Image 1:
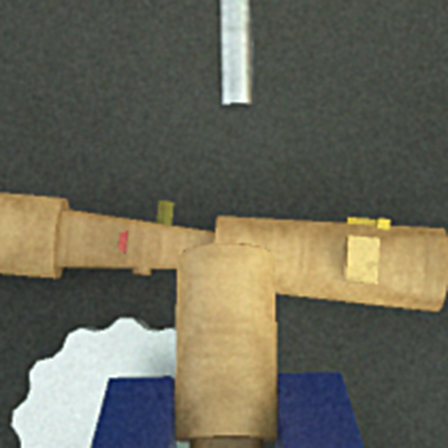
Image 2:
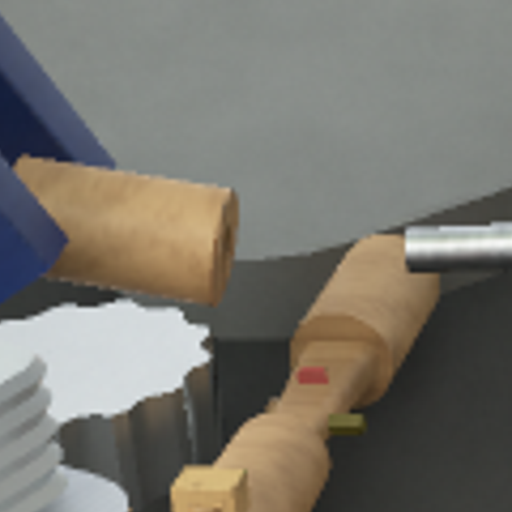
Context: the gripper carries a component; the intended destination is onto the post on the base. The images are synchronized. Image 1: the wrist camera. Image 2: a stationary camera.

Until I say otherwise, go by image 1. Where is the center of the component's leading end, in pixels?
(226,255)
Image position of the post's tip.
(237,106)
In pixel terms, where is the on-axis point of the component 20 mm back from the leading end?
(226,401)
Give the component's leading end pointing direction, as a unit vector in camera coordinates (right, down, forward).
[-0.01, -0.94, 0.34]
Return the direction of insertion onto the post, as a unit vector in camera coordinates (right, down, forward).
[-0.02, -0.99, 0.13]
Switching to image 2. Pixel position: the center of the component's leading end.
(225,248)
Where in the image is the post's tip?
(408,251)
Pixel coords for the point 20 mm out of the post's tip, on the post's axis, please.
(234,257)
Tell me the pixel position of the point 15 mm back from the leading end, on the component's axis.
(98,227)
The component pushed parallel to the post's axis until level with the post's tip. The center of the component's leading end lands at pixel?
(410,240)
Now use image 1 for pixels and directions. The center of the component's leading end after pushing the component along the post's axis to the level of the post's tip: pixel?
(223,105)
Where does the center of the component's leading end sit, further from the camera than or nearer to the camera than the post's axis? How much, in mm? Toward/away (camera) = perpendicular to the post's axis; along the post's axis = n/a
Nearer, 0.4 mm
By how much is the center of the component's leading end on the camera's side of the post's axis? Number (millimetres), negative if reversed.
0.4
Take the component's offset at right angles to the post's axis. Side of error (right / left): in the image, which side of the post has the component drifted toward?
Left
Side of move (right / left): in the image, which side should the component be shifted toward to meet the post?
Right
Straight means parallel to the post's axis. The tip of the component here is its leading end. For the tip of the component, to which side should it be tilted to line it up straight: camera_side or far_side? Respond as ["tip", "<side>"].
["tip", "camera_side"]
